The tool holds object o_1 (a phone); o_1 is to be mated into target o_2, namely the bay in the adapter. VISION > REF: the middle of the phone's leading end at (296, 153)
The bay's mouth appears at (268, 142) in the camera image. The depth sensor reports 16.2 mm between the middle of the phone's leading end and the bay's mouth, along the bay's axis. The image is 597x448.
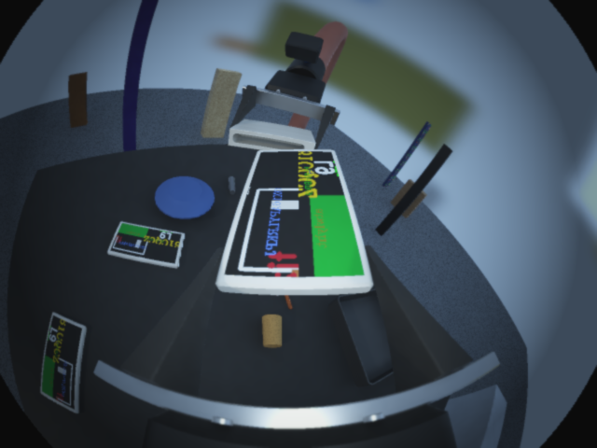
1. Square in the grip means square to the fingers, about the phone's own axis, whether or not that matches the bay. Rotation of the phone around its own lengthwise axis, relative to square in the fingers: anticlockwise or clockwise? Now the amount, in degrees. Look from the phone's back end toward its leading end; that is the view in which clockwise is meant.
0°

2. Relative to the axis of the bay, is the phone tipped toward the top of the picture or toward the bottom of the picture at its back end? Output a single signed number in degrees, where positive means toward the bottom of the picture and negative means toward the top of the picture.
9

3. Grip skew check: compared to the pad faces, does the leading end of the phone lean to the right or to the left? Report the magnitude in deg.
Right, 2°

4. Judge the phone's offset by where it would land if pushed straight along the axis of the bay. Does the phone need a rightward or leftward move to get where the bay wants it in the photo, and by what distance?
Leftward, 27 mm

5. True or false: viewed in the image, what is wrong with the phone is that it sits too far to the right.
True

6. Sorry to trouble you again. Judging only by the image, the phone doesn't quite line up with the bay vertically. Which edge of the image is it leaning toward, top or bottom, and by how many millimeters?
Bottom, 6 mm

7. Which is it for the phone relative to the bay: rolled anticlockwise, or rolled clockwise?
Anticlockwise

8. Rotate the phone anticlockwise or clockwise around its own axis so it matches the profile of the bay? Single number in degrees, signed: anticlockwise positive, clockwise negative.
-12
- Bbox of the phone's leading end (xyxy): [259, 150, 333, 156]
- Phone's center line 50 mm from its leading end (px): (295, 183)
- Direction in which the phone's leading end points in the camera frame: [0.01, -0.69, 0.73]
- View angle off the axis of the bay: 15°
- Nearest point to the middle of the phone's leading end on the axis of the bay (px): (266, 147)
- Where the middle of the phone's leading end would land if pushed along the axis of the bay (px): (296, 148)
